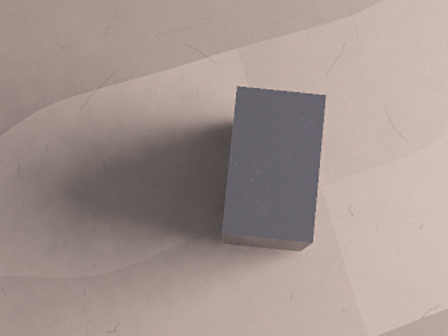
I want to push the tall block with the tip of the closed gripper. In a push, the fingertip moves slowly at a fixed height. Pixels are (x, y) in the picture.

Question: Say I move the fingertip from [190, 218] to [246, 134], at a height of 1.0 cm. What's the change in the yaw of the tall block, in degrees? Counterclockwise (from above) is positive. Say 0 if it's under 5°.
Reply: -22
